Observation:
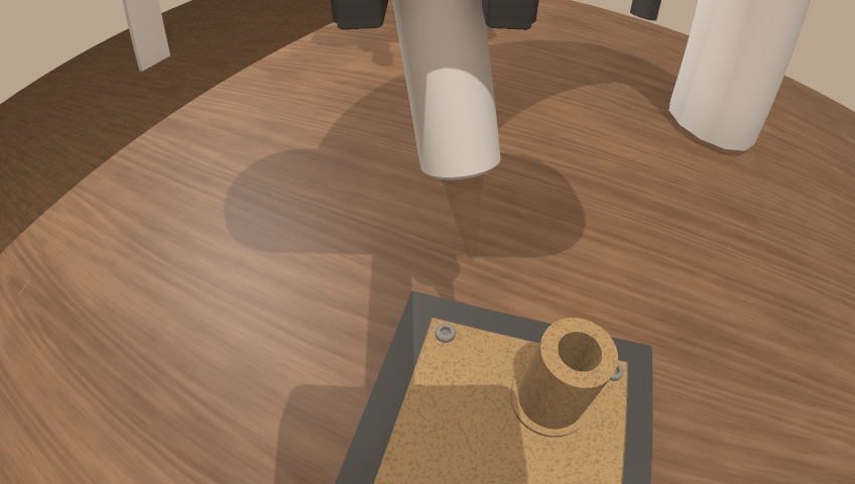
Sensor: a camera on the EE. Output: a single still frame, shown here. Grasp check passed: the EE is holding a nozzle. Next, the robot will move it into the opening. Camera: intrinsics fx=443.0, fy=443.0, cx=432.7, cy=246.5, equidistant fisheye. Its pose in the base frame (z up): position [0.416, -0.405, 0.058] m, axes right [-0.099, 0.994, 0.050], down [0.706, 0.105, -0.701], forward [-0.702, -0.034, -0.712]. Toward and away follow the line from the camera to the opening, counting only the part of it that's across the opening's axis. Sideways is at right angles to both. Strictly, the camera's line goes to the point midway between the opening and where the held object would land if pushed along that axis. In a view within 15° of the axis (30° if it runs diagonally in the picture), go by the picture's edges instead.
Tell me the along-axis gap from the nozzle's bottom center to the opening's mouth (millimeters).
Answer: 6.4 mm

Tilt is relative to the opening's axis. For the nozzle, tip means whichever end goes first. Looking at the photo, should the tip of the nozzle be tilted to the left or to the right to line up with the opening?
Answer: To the left.

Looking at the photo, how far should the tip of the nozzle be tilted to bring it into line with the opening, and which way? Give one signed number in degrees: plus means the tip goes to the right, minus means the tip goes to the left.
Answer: -16.1°

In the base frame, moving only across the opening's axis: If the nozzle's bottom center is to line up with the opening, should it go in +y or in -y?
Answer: +y

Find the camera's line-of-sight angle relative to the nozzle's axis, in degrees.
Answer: 58.1°

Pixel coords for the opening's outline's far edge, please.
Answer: [584, 333]

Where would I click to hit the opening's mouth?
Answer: [580, 351]

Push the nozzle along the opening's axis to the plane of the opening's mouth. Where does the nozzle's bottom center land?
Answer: [469, 274]

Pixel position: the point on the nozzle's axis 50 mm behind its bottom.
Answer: [445, 52]

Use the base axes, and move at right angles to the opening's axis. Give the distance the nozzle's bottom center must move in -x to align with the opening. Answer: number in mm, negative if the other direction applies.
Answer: -20.9

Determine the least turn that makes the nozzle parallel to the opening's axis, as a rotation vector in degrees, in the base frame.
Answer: [-13, 14, 0]

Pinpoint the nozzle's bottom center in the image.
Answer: [472, 257]

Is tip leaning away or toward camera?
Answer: toward

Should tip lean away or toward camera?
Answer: away

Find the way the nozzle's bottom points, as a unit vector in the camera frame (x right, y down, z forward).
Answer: [0.15, 0.86, 0.50]

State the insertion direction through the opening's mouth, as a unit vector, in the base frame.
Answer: [0.00, 0.00, -1.00]

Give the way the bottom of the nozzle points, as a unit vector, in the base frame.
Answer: [0.24, 0.22, -0.95]

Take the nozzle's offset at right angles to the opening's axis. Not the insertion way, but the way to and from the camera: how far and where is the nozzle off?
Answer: 11.9 mm too far from the camera
